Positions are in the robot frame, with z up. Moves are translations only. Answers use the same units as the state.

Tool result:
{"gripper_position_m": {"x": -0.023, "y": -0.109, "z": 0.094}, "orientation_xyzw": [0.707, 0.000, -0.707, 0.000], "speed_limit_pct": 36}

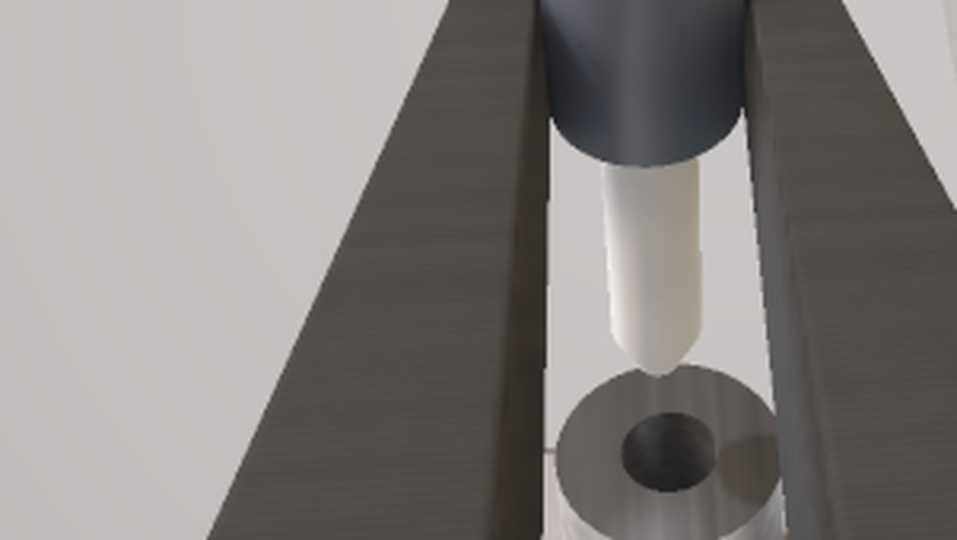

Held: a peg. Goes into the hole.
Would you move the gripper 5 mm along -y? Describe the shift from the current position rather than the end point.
{"x": 0.000, "y": -0.005, "z": 0.000}
